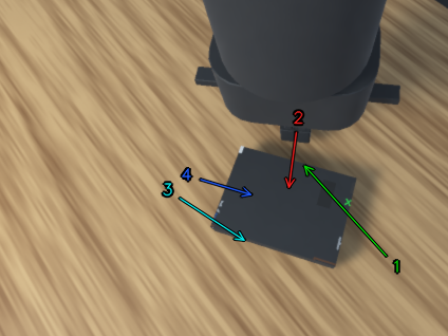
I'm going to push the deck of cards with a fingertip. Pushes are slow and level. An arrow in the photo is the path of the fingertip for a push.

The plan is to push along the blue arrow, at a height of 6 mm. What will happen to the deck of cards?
It slides along with almost no turn.
